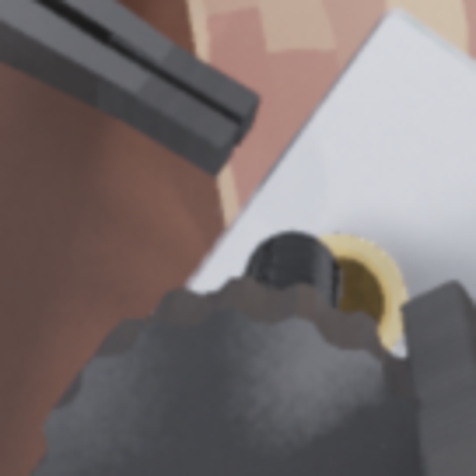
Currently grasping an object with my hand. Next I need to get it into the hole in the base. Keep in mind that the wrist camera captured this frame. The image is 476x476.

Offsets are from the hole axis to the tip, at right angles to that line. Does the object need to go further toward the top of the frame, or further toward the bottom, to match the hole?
Further toward the bottom

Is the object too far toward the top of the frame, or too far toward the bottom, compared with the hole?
Too far toward the top

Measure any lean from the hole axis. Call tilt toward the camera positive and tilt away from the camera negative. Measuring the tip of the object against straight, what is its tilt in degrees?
-11°

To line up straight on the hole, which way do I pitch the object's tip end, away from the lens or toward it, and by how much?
Toward the lens, 11°

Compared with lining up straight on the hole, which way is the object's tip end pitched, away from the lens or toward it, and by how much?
Away from the lens, 11°

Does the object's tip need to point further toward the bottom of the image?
Yes
